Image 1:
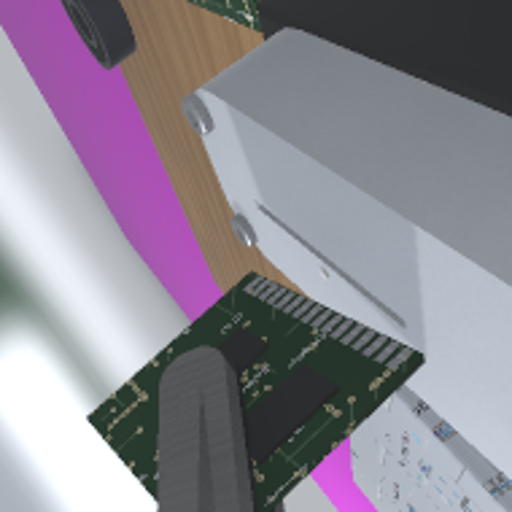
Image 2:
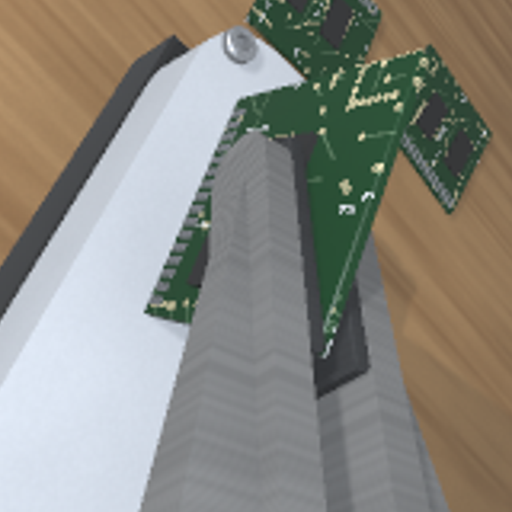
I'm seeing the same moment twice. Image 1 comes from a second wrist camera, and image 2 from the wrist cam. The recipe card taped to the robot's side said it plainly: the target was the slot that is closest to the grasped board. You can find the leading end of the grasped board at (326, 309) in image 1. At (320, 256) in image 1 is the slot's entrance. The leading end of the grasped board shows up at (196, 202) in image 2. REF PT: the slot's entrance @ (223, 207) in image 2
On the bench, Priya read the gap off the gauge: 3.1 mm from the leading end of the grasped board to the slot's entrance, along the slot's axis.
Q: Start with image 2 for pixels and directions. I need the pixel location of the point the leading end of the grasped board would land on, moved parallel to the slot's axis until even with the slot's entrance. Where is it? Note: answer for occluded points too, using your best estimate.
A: (185, 206)

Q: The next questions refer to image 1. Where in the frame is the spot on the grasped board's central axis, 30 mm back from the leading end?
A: (176, 447)

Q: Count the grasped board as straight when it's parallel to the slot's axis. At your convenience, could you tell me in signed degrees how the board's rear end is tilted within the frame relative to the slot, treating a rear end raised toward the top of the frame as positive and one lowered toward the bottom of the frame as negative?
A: -7°

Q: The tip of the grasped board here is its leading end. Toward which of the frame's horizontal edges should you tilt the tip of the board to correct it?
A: Toward the bottom edge

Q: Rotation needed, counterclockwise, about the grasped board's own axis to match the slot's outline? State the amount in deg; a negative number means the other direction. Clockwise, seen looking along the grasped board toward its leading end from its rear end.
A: -8

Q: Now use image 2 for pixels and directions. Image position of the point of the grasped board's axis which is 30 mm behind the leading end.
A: (333, 195)

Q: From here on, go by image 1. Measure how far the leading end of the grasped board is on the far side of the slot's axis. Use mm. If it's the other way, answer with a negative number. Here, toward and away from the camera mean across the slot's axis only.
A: 2.0

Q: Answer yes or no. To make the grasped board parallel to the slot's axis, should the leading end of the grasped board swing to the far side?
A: no

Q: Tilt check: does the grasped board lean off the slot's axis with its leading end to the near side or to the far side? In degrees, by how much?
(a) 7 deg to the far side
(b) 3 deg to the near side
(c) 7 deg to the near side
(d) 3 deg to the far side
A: a

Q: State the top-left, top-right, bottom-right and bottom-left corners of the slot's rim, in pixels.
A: (254, 199), (404, 320), (405, 329), (257, 208)

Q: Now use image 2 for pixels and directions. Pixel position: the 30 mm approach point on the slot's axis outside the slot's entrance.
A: (367, 165)

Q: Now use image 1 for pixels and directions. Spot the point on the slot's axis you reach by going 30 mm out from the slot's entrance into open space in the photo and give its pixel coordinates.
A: (149, 376)

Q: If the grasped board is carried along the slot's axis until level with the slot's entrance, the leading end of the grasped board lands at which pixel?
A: (344, 296)

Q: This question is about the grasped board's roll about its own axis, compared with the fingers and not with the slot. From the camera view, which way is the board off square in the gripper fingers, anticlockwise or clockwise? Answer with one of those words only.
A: clockwise

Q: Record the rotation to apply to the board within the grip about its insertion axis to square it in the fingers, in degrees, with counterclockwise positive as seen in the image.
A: +3°

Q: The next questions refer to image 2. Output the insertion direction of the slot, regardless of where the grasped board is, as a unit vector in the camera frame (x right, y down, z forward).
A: [-0.59, 0.23, 0.77]

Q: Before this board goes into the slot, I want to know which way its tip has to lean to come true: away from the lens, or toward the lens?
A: Toward the lens

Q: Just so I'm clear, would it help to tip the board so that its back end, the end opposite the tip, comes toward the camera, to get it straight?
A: No
